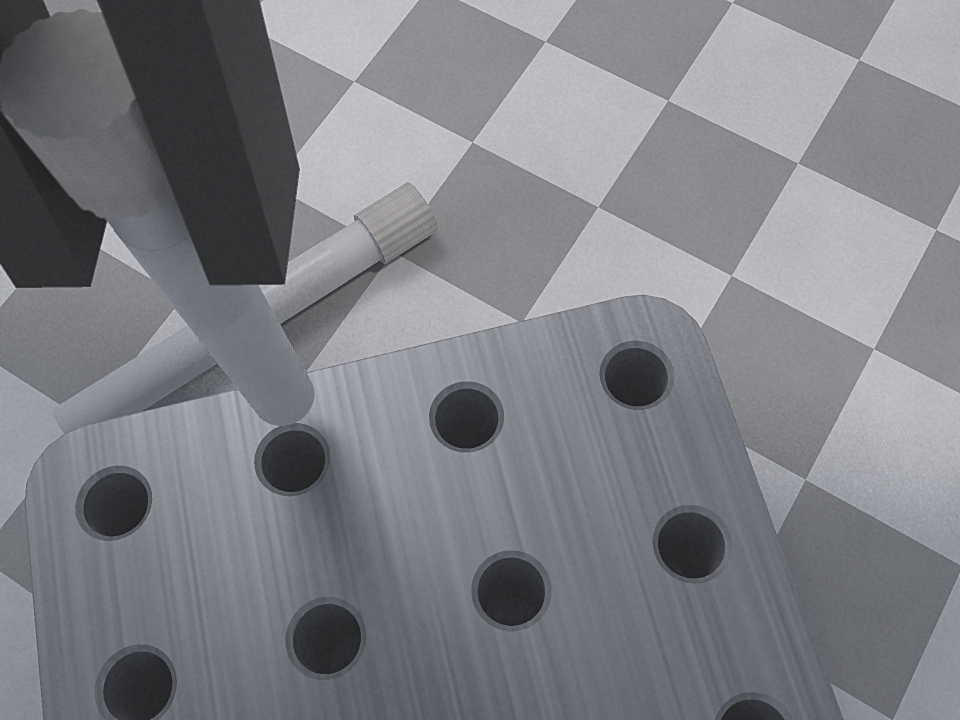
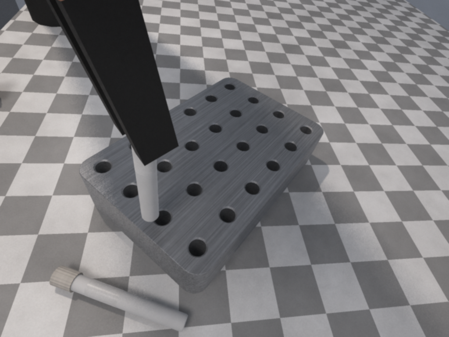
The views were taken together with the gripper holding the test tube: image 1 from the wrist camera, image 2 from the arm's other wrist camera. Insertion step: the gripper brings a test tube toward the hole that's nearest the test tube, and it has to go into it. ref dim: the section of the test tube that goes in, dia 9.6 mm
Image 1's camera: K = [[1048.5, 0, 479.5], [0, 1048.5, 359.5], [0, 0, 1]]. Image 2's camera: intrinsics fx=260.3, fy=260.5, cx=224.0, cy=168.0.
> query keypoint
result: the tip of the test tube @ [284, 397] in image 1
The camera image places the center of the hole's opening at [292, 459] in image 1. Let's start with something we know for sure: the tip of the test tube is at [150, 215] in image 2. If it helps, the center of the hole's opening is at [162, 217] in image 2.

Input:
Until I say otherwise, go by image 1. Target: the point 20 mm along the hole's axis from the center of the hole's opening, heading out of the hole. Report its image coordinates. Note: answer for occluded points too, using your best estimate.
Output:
[265, 418]

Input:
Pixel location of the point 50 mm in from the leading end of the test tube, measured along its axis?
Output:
[193, 259]

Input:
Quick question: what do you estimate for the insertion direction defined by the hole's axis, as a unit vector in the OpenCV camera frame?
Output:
[0.03, 0.37, 0.93]

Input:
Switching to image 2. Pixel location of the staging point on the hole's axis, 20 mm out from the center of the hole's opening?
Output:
[160, 199]

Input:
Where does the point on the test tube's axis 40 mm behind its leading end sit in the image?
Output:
[146, 169]

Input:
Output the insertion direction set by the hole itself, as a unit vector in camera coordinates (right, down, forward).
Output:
[-0.13, 0.63, 0.77]

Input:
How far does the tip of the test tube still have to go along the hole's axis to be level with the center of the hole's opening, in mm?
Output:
9.2 mm

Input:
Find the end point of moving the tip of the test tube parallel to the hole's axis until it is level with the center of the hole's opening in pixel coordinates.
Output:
[151, 222]

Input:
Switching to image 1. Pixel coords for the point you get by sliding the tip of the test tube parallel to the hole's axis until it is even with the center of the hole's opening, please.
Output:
[295, 417]

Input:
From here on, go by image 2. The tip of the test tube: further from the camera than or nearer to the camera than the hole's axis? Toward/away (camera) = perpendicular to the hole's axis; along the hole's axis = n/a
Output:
nearer

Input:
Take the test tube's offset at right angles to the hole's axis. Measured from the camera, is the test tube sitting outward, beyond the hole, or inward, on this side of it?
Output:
Inward

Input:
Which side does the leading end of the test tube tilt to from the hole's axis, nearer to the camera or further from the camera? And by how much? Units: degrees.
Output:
nearer, 1°

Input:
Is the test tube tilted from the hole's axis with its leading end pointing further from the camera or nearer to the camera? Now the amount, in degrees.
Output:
nearer, 1°

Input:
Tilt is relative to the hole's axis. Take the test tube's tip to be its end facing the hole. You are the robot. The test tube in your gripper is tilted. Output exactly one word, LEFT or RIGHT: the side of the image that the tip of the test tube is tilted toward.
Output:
LEFT

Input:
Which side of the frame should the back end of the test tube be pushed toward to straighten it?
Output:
Left
